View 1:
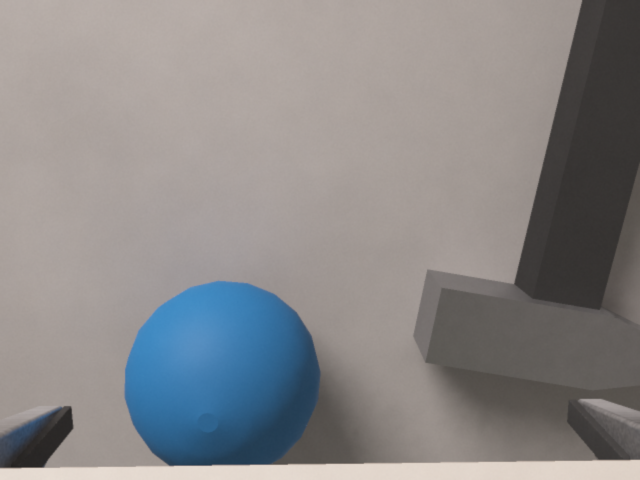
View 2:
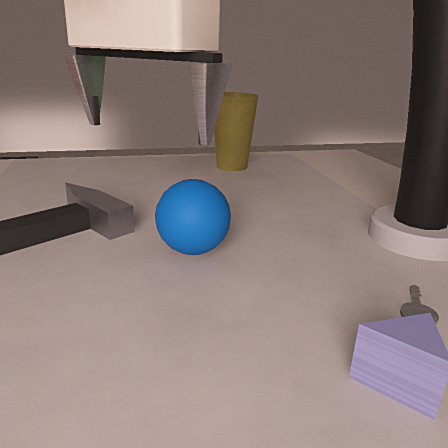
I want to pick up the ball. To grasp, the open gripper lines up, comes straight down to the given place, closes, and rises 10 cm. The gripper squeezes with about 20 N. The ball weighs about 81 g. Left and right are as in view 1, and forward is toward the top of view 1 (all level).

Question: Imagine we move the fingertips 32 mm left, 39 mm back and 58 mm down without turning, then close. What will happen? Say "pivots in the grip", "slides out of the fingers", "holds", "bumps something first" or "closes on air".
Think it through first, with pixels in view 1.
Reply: Open fingertips: (53, 447) and (386, 442)
Their height above the table: 43 mm
Way in: clear.
The fingers overlap it by 17 mm from their tips.
They meet a corner or a slope.
That's too steep for friction to hold.
Answer: slides out of the fingers
